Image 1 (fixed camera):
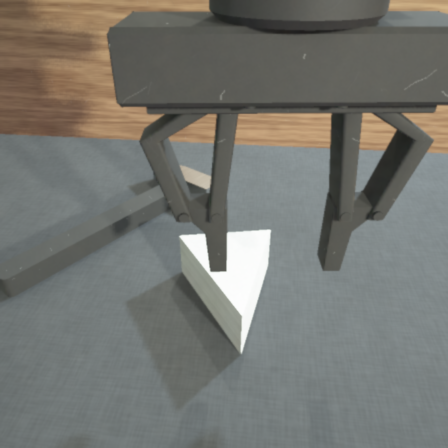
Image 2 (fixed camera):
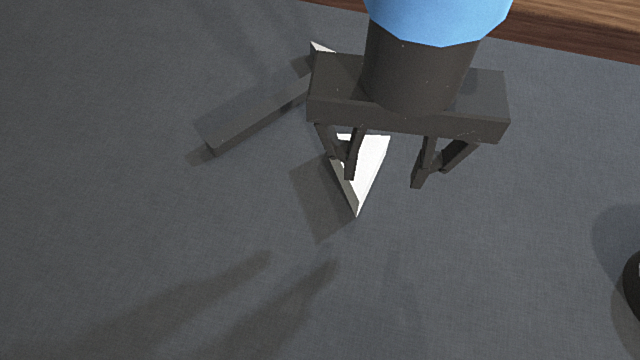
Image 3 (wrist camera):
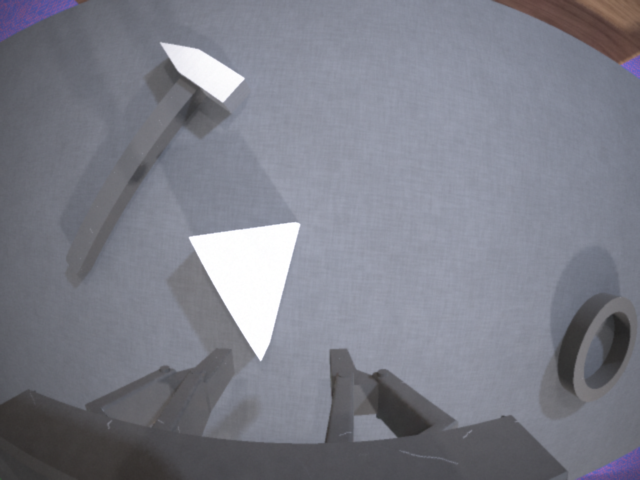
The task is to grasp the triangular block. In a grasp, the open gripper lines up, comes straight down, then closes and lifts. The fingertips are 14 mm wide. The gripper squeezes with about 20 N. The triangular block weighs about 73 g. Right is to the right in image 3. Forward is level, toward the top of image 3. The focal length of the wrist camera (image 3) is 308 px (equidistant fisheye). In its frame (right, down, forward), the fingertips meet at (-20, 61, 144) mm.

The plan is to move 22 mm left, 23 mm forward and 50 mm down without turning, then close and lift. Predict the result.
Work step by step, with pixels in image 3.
Open fingertips: (220, 296) and (294, 296)
Their height above the table: 10 mm
Way in: clear.
The fingers overlap it by 22 mm from their tips.
Width at the pads: 34 mm
Once gripped, the pads press on it about 20° from head-on.
Weight: about 73 g
Center of mass: (252, 272), 17 mm horizontally from the middle of where it's gripped
The pads can hold that.
Answer: It's held firmly, and lifts cleanly.
